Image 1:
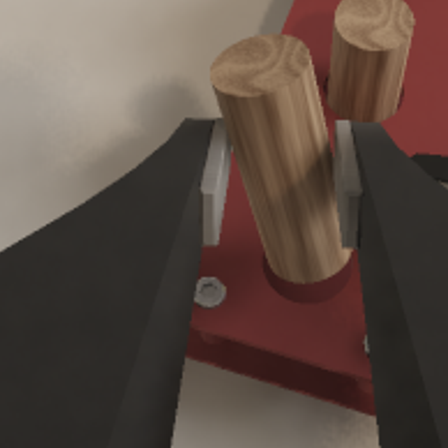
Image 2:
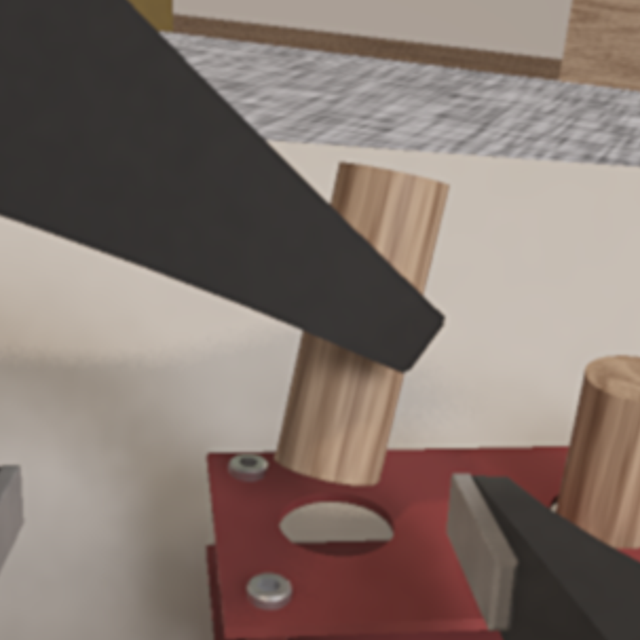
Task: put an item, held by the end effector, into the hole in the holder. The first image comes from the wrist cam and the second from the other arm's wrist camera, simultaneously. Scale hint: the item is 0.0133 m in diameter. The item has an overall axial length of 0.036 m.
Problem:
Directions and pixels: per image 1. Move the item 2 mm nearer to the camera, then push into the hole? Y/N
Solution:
No. That move goes the wrong way. Swing the item's upper end 13.5° to the right and 15.4° nearer to the camera, pivoting on its tip. Move the item 2 mm further from the camera. Then guide it straight in.
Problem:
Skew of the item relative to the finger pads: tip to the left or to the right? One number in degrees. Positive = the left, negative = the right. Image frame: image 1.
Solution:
-12.4
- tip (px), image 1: (309, 249)
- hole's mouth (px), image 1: (307, 261)
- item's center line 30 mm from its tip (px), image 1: (269, 100)
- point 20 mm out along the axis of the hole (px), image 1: (312, 202)
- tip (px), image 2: (326, 468)
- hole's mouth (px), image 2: (336, 523)
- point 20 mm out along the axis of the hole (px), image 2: (348, 384)
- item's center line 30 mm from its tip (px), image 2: (382, 226)
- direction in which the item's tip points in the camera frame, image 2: [-0.20, 0.95, 0.23]
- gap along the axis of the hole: 9 mm
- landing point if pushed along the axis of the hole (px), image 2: (322, 526)
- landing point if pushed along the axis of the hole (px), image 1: (307, 272)
